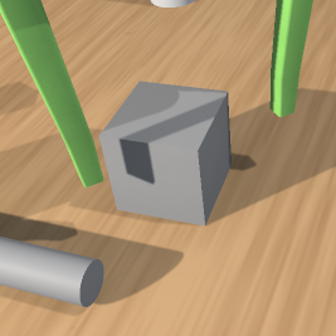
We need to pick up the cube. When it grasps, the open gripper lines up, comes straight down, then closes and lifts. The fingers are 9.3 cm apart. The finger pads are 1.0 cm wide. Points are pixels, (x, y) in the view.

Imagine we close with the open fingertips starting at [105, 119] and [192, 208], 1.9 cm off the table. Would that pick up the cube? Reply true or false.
false
